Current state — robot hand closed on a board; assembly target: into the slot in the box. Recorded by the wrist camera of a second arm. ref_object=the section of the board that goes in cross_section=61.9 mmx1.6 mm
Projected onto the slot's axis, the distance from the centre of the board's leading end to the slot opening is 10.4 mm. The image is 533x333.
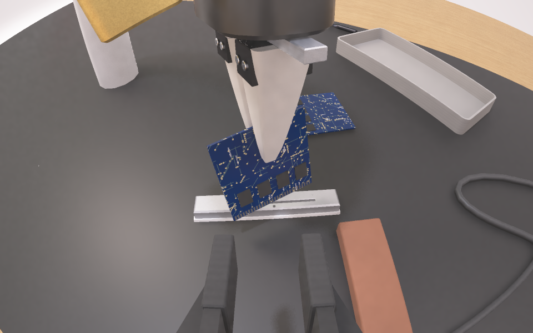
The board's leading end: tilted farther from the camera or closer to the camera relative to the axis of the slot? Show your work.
If it were straight, the board would be seen about 42° from end-on
It's seen about 44° from end-on
Its tail end leans 44 - 42 = 2° farther from the camera, so its leading end points closer to the camera
Final answer: Closer
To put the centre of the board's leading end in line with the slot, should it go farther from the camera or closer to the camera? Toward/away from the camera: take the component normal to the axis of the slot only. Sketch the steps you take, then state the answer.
Leading end at (273, 200), slot at (273, 202)
Gap along the axis ≈ 10.4 mm
Pushed straight in, it lands at (273, 210)
Its miss has a component of 8.6 px closer to the camera
Scale that way ≈ 1.04 px/mm
Offset = 8.6 / 1.04 = 8.3 mm
Final answer: Farther
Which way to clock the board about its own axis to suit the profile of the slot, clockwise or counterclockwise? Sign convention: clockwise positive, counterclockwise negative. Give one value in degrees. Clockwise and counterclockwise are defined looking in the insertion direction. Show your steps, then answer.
Across its leading end, its midline runs from (235, 219) to (309, 182)
Matched to the slot, that would run from (231, 207) to (316, 194)
So it's rolled about 24° counterclockwise
Final answer: 24
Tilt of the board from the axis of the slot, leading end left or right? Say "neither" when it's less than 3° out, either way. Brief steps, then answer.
Leading end at (273, 200)
30 mm back along its center line: (266, 168)
If it were straight, that would be at (273, 168)
The difference has a component of 7.1 px left
At about 1.6 px/mm, that's 7.1 / 1.6 = 4.4 mm
Its tail end leans asin(4.4 / 30) = 8° that way, so its leading end points right
Final answer: Right
